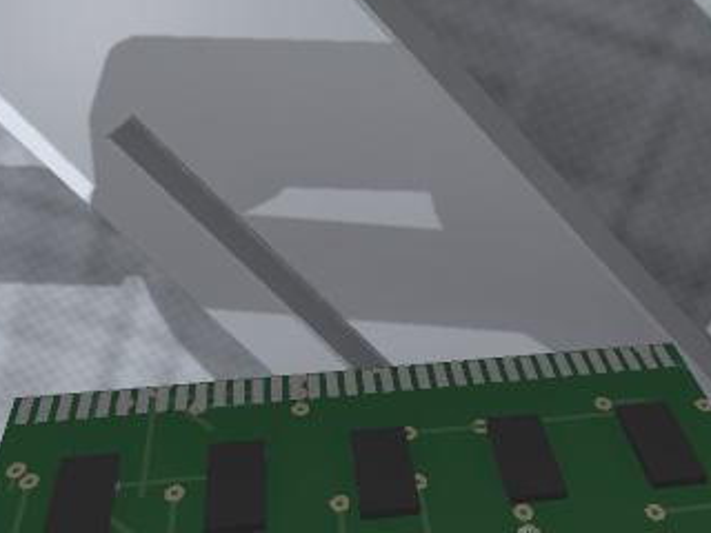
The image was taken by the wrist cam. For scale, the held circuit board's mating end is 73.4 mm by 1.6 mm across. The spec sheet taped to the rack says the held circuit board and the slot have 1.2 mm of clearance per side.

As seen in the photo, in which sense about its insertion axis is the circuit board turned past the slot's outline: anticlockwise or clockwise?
anticlockwise
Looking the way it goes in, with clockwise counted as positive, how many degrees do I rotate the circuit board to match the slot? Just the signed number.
+48
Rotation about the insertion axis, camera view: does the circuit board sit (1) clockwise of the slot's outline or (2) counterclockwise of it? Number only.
2
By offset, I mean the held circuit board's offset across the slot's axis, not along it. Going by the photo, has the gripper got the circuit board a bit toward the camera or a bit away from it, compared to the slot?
A bit toward the camera, 2.3 mm.
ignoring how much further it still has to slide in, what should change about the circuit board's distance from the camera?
make it farther
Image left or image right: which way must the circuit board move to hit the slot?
Image left
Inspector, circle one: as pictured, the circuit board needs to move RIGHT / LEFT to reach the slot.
Left
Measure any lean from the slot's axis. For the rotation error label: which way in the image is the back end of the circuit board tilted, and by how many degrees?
Right, 9°
